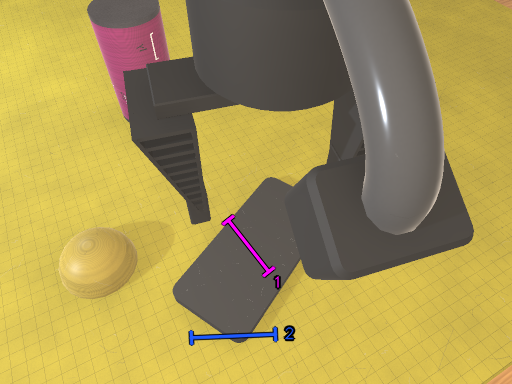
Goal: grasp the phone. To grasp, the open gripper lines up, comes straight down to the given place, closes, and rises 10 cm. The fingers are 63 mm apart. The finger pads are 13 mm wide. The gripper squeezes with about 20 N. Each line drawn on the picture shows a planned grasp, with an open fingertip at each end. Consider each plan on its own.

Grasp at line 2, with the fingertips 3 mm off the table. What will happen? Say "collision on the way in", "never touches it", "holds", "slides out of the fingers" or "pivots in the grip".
slides out of the fingers

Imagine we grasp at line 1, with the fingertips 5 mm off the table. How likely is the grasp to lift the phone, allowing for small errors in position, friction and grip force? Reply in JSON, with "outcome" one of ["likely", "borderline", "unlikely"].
{"outcome": "unlikely"}

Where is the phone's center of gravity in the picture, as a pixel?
(257, 248)
